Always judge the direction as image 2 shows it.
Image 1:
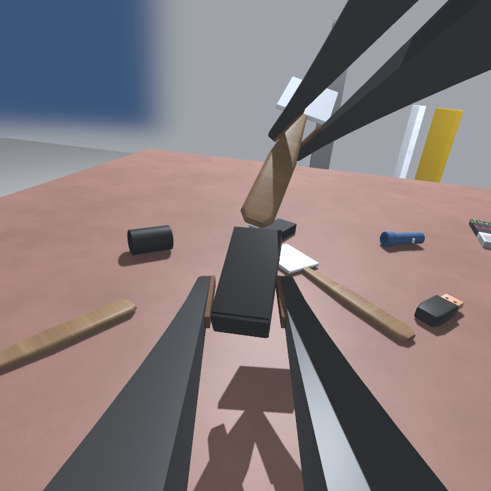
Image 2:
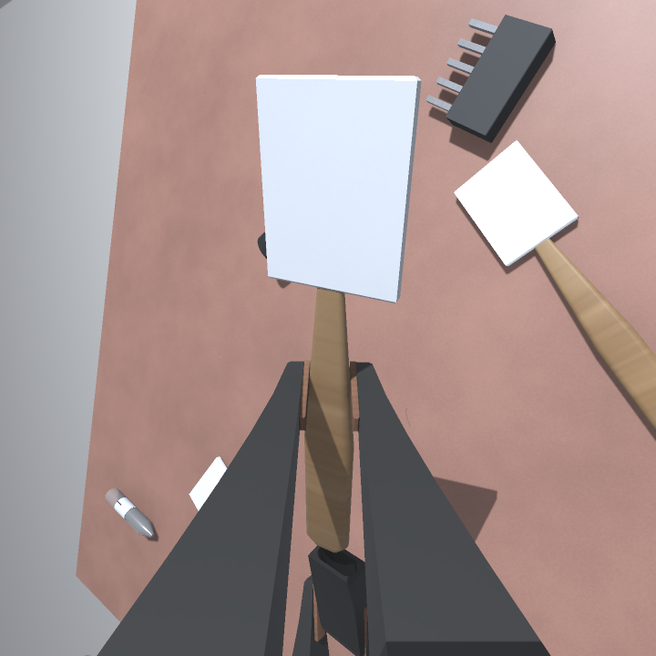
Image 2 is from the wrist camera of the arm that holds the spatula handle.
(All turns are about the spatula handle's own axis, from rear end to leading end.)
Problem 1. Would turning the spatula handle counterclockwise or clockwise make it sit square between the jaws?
Counterclockwise

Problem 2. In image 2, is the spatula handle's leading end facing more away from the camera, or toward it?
Away
